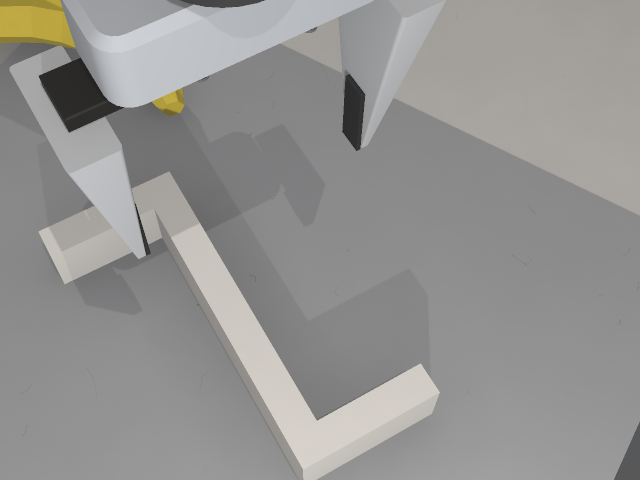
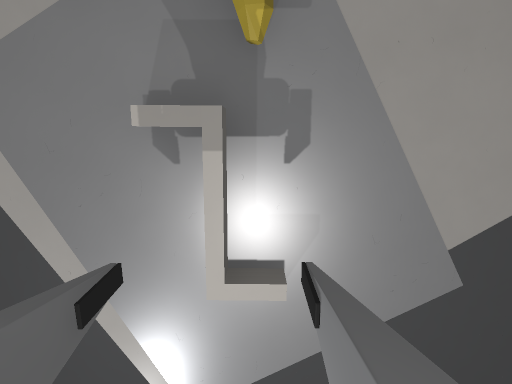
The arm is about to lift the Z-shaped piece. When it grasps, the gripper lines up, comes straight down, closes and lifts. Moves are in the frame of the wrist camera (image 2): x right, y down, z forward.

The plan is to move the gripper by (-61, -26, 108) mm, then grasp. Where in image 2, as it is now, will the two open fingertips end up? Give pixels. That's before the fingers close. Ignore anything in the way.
(108, 206) and (208, 205)

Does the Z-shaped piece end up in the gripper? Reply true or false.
false

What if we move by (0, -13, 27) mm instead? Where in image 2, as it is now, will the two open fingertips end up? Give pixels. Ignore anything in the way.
(144, 236) and (293, 236)

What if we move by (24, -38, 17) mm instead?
(181, 192) and (340, 191)

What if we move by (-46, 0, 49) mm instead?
(85, 251) and (217, 251)

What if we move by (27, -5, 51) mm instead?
(199, 243) and (330, 242)
